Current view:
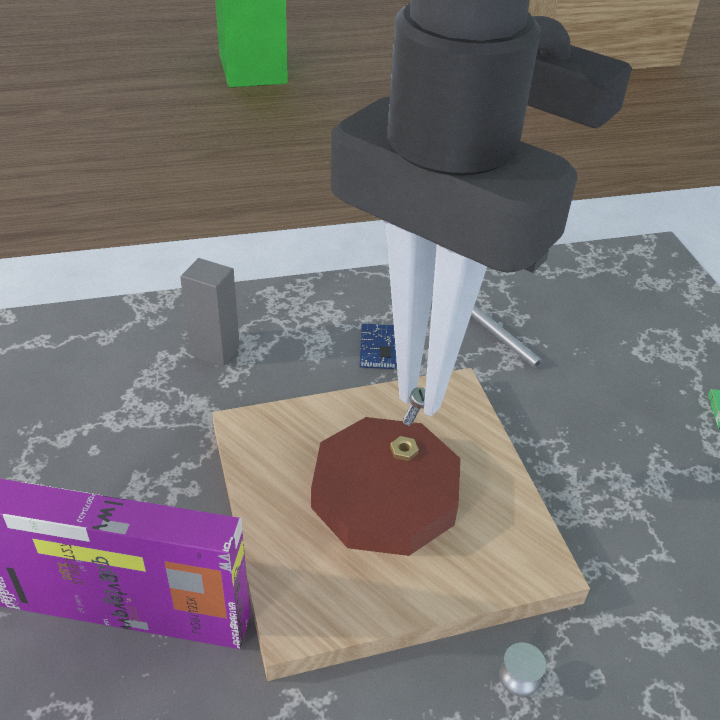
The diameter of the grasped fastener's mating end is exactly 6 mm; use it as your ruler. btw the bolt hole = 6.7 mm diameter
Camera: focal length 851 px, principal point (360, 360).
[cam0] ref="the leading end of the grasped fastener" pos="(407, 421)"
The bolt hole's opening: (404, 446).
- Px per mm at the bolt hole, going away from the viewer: 1.3
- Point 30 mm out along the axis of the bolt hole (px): (408, 410)
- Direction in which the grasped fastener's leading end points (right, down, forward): [-0.23, 0.56, 0.80]
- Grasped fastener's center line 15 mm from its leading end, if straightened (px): (409, 402)
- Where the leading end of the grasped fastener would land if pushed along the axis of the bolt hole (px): (404, 446)
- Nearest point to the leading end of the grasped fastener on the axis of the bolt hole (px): (407, 421)
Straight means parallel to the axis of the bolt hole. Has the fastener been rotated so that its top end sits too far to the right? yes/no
yes
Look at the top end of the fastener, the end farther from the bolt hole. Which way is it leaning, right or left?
Right
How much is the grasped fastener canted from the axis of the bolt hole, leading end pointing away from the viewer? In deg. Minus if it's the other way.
10
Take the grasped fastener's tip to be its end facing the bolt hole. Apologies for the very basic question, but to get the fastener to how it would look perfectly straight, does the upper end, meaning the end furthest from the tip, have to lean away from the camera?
Yes
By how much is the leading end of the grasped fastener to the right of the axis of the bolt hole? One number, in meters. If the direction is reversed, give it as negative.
0.0002
